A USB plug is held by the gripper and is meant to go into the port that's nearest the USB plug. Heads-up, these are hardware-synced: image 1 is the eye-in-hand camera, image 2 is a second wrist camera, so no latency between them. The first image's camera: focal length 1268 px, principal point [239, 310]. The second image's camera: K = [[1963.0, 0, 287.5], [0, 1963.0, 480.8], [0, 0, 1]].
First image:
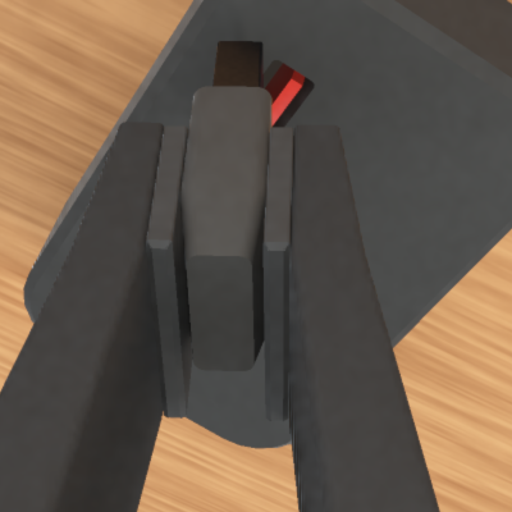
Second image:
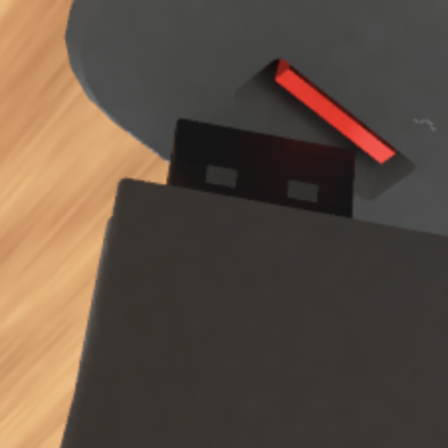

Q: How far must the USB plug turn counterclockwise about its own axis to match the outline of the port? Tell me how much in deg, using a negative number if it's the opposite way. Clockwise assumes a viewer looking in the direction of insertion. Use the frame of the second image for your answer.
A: -31
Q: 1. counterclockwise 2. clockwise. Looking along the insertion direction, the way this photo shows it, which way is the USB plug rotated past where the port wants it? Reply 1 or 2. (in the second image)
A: 1
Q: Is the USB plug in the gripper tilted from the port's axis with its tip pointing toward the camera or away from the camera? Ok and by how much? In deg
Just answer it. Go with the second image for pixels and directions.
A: away, 8°
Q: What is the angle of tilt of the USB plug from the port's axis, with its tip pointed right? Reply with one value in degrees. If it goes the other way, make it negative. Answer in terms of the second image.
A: -5
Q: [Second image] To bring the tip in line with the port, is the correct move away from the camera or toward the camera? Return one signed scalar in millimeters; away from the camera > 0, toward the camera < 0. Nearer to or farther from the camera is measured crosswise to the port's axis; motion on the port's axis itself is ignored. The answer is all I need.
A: -2.0
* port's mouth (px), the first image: [264, 113]
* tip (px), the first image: [241, 90]
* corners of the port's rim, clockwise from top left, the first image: [275, 57], [316, 84], [254, 166], [214, 142]
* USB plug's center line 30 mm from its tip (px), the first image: [223, 294]
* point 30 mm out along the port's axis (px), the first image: [202, 291]
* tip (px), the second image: [261, 159]
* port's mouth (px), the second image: [325, 131]
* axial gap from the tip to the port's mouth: 1.8 mm
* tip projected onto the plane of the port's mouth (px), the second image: [266, 141]
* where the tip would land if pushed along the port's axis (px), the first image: [245, 81]
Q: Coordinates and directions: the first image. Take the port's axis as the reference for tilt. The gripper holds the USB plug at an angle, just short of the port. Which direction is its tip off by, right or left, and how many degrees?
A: Left, 9 degrees
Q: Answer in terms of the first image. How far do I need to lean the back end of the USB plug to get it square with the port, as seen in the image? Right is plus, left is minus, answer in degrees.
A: -9°
